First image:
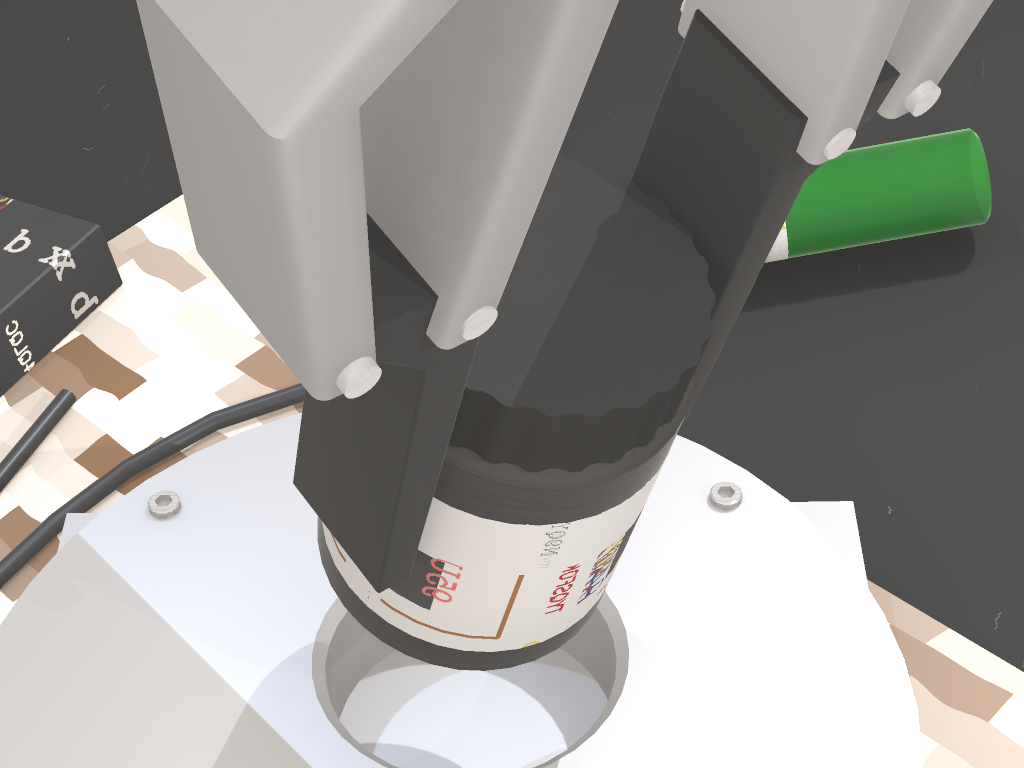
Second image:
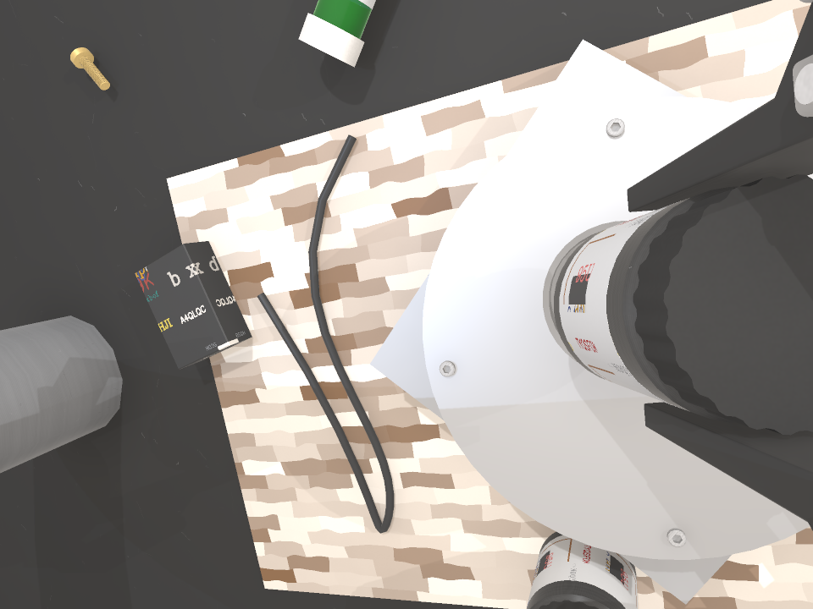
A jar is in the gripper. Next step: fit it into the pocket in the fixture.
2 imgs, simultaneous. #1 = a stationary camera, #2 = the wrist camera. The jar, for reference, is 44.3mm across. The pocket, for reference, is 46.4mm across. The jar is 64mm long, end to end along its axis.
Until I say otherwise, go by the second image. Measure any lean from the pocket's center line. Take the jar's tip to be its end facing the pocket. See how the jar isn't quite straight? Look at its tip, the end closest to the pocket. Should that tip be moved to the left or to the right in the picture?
Right
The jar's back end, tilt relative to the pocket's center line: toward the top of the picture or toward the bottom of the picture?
Up
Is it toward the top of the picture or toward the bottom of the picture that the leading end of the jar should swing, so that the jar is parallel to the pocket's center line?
Up
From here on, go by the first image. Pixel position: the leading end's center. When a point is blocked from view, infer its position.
(463,544)
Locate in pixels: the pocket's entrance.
(470,652)
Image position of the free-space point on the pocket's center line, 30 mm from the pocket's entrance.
(461,521)
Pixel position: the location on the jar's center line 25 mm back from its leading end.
(493,452)
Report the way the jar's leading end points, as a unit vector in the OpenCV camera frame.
[-0.19, 0.58, 0.79]
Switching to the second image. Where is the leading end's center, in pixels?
(631,304)
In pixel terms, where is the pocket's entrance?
(622,299)
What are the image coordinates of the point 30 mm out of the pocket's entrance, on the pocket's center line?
(632,305)
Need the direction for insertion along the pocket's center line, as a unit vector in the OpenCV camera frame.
[0.29, -0.07, 0.96]
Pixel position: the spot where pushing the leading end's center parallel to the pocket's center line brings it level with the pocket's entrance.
(623,299)
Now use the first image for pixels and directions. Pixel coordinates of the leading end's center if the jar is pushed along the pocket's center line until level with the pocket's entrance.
(470,653)
